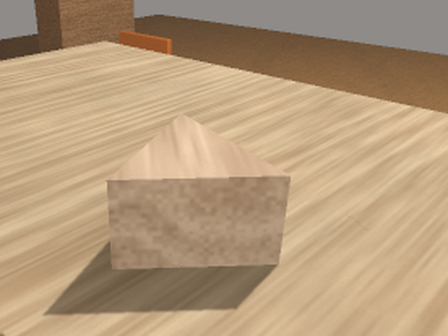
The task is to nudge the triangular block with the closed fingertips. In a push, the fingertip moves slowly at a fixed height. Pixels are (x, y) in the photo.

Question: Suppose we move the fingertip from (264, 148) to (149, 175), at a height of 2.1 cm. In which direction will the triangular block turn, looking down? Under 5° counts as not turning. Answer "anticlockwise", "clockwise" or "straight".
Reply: anticlockwise
